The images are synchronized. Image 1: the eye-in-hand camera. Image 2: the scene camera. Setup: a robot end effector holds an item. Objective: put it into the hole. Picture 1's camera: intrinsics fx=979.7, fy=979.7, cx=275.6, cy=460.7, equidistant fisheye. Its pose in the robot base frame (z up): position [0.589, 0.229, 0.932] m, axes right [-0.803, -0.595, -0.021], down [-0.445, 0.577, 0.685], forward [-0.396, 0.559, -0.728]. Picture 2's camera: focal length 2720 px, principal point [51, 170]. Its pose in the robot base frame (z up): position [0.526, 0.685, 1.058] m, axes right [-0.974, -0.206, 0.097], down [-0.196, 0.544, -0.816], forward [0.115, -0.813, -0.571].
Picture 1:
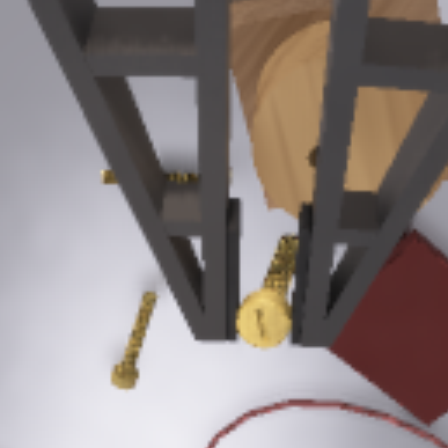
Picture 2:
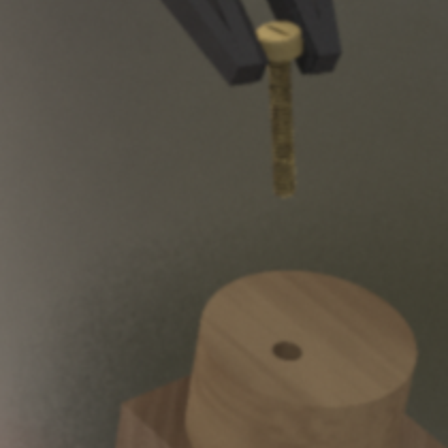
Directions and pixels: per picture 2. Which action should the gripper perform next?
Tilt the item's rear end 11° to the right and 4° toward the viewer, pivoting on its tip. Shift the item 5.5 mm to the right and 2.5 mm away from the viewer. Then guide it straight in.
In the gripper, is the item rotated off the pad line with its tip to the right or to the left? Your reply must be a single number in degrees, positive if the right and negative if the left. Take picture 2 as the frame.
7
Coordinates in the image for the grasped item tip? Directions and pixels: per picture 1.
[290, 244]
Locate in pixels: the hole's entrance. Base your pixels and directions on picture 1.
[322, 158]
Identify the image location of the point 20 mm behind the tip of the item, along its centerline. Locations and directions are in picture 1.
[273, 292]
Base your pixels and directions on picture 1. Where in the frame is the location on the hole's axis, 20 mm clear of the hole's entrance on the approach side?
[324, 205]
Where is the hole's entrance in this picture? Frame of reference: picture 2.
[287, 351]
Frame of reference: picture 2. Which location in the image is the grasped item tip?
[284, 192]
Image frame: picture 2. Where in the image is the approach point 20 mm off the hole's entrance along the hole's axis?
[303, 263]
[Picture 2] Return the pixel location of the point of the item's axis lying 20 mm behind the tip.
[280, 90]
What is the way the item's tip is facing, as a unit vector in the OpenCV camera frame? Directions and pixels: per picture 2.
[0.08, 0.87, 0.49]
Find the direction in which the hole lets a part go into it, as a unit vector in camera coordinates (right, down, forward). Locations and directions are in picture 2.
[-0.10, 0.82, 0.57]
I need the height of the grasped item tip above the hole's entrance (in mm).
36.0
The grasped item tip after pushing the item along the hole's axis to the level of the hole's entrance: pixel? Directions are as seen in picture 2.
[255, 353]
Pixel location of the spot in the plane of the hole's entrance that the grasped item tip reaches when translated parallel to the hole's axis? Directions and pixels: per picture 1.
[291, 152]
